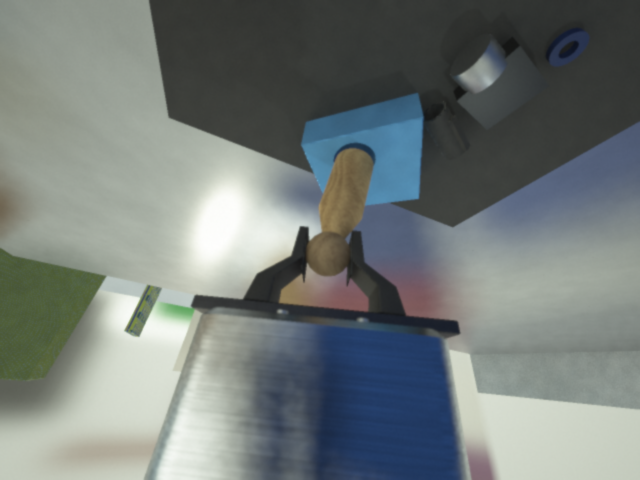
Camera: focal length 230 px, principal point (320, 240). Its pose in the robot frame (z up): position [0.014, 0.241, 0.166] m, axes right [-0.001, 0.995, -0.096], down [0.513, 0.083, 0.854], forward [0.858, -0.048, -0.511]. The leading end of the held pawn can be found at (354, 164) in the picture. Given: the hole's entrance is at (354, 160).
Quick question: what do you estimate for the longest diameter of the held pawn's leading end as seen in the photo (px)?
37
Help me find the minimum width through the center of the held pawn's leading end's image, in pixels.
30
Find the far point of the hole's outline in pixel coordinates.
(353, 176)
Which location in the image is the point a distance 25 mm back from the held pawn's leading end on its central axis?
(346, 189)
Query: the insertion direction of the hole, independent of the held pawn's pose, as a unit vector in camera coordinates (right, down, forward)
[0.10, -0.85, 0.51]
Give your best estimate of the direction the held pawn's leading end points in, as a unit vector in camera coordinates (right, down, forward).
[0.27, -0.82, 0.51]
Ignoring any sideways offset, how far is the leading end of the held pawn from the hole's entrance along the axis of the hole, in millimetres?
4.1 mm
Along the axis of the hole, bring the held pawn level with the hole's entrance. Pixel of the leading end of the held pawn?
(354, 161)
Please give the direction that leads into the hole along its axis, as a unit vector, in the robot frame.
[0.00, 0.00, -1.00]
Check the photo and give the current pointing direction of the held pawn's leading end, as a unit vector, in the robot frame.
[0.02, 0.17, -0.98]
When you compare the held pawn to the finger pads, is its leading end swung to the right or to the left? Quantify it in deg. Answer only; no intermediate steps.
10.0° right
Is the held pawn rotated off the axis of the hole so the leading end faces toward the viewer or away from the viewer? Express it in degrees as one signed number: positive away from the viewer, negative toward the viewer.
2.0
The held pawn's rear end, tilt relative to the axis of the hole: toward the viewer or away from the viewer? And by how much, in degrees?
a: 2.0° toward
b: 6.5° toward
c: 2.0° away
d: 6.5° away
a
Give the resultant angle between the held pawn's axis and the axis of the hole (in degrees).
10.0
